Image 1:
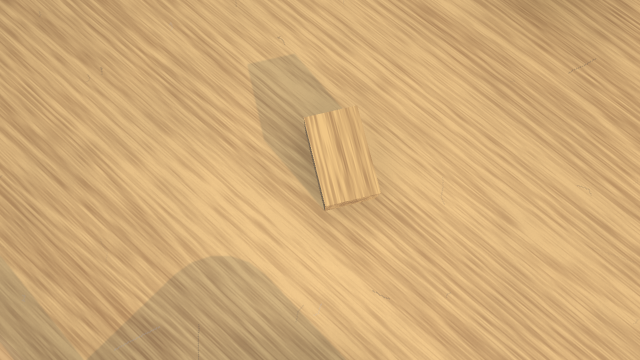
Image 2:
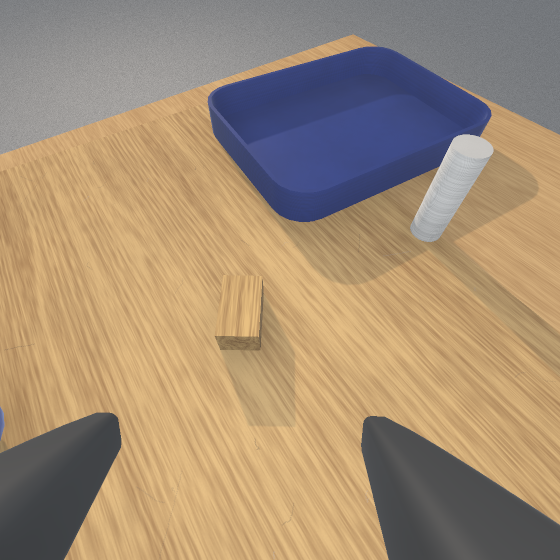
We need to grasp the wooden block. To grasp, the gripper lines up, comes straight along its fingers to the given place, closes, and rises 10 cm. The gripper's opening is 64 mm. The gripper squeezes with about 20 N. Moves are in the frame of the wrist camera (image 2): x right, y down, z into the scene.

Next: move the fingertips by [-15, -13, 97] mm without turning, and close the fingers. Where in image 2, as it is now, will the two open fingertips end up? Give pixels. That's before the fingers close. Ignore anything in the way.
[177, 326] and [291, 328]

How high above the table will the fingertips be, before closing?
35 mm

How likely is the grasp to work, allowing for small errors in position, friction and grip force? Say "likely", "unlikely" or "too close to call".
unlikely

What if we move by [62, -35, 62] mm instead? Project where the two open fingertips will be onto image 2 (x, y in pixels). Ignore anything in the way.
[322, 291] and [463, 292]
